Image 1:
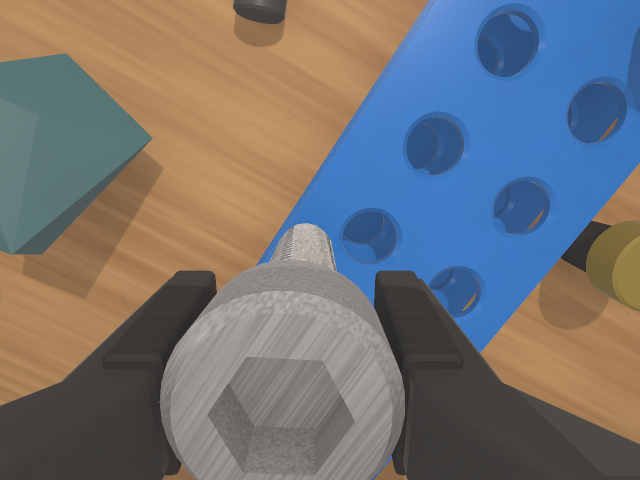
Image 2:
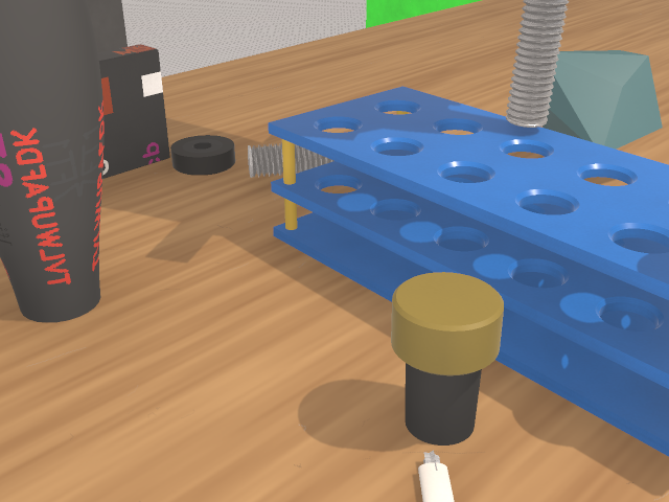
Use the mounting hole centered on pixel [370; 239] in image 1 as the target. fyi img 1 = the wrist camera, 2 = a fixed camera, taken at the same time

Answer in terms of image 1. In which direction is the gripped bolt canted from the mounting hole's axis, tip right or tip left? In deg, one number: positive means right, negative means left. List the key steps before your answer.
Tip at (305, 249)
50 mm back along its center line: (297, 308)
If it were straight, that would be at (295, 324)
The difference has a component of 2.1 px right
At about 5.8 px/mm, that's 2.1 / 5.8 = 0.4 mm
Its tail end leans asin(0.4 / 50) = 0° that way
Answer: 0
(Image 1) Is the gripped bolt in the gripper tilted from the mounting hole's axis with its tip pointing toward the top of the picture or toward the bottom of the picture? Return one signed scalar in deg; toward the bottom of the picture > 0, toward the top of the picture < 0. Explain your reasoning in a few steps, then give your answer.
Tip at (305, 249)
50 mm back along its center line: (297, 308)
If it were straight, that would be at (295, 324)
The difference has a component of 15.2 px toward the top of the picture
At about 5.36 px/mm, that's 15.2 / 5.36 = 2.8 mm
Its tail end leans asin(2.8 / 50) = 3° that way, so its tip points toward the bottom of the picture
Answer: 3
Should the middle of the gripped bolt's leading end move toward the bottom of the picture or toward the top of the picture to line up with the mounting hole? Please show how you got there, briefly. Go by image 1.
Tip at (305, 249), mounting hole at (370, 239)
Gap along the axis ≈ 3.9 mm
Pushed straight in, it lands at (305, 245)
Its miss has a component of 6.2 px toward the bottom of the picture
Scale that way ≈ 3.18 px/mm
Offset = 6.2 / 3.18 = 1.9 mm
Answer: Up
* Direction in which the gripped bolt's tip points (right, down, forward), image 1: [-0.01, -0.18, 0.98]
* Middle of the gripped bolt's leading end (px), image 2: (525, 120)
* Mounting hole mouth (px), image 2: (526, 148)
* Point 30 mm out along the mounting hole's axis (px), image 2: (535, 66)
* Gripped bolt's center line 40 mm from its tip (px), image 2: (543, 13)
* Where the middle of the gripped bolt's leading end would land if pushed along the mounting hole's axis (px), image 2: (524, 130)
